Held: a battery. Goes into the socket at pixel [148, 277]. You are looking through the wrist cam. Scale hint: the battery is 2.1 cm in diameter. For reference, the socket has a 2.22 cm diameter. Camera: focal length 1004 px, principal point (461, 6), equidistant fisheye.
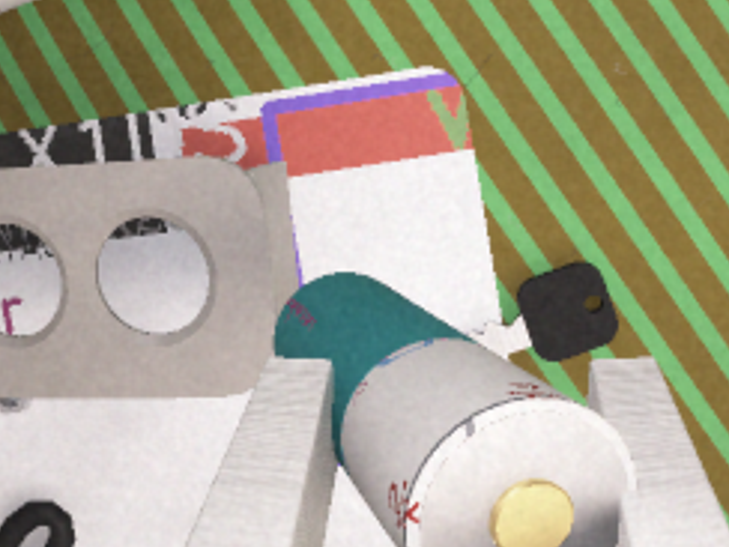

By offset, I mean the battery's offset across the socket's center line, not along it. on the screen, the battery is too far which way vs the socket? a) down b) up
a

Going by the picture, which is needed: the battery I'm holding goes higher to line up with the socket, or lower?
higher

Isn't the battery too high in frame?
No

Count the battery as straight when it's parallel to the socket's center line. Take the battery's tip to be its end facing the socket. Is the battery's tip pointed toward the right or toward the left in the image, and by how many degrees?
Toward the left, 19.1°

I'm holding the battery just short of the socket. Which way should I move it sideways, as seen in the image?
Left.
